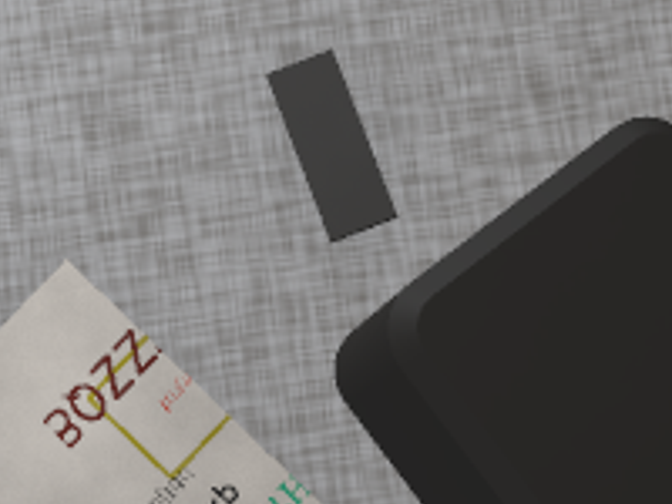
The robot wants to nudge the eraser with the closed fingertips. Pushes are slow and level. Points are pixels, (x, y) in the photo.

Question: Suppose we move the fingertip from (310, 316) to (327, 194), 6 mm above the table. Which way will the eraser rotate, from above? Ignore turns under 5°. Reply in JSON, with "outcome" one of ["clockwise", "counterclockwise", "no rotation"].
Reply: {"outcome": "counterclockwise"}
